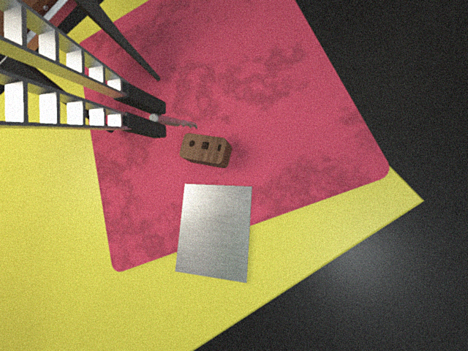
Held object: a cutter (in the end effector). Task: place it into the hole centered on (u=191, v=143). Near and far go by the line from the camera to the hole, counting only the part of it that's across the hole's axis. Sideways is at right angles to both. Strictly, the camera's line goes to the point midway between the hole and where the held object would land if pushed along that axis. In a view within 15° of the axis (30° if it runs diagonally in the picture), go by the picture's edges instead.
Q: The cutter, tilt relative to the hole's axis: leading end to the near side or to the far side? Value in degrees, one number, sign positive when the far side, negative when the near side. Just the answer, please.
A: 17
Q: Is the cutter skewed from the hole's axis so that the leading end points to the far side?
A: yes
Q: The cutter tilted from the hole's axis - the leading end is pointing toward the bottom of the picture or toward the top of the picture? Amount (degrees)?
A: 12 degrees up
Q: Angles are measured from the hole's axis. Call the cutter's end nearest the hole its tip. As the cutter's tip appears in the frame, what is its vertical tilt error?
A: Tip tilted up
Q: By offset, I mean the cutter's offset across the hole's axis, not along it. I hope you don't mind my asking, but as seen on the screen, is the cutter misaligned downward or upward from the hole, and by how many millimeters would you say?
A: Upward, 18.3 mm
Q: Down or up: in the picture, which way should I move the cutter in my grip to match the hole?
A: down
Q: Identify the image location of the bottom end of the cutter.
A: [195, 125]
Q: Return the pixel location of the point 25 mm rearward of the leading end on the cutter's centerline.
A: [187, 124]
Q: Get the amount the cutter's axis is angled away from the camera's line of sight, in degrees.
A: 20
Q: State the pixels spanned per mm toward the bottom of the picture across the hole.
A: 0.9
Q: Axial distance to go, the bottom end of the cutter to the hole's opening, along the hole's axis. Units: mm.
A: 7.4 mm
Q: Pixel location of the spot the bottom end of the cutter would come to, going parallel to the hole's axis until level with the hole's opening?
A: [198, 128]
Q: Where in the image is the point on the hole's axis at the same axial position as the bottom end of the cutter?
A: [189, 141]
